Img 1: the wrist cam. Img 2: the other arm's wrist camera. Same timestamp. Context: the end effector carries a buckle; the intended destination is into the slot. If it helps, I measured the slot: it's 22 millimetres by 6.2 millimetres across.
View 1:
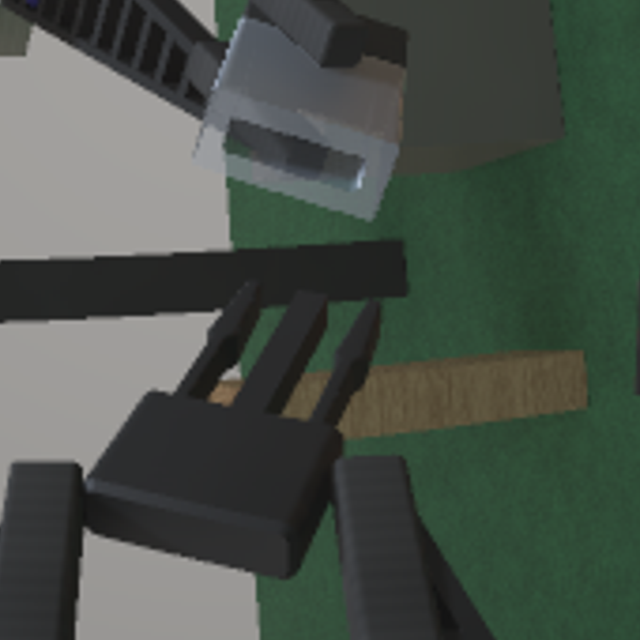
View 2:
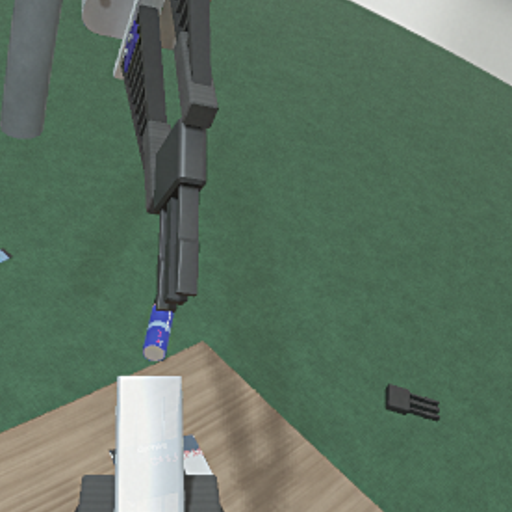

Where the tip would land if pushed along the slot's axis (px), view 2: [177, 407]
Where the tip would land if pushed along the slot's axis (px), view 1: [330, 208]
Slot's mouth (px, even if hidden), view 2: [149, 397]
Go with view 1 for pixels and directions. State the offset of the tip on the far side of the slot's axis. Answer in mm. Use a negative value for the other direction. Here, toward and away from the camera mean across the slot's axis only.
+7.9
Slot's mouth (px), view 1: [294, 155]
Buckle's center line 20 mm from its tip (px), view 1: [268, 388]
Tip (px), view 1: [313, 307]
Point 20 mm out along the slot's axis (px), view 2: [149, 320]
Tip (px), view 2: [175, 302]
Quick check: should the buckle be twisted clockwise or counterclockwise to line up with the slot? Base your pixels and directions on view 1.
clockwise
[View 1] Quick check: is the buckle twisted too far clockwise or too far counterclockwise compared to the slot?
counterclockwise
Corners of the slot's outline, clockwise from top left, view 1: [231, 116], [368, 159], [356, 193], [220, 150]
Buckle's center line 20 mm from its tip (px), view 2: [177, 232]
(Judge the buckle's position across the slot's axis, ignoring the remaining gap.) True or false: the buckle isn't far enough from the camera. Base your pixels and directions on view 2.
False
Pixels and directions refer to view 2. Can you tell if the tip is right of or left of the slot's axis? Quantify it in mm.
Right, 6.8 mm
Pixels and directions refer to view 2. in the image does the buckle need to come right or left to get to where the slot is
left
